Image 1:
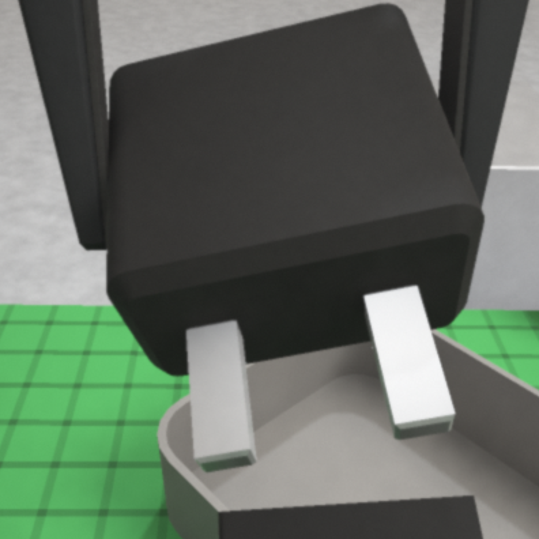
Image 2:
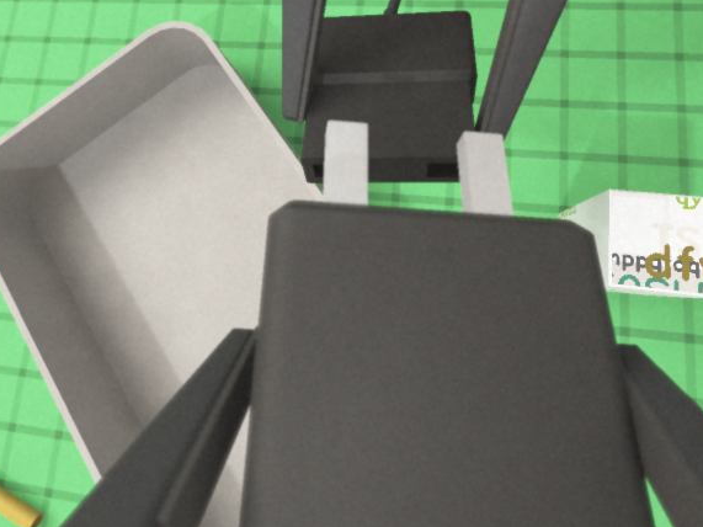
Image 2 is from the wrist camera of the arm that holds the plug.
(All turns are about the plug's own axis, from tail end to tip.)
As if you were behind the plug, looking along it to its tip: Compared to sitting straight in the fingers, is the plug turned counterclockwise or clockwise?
clockwise
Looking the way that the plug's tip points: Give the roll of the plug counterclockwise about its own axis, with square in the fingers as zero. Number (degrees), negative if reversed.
-12.8
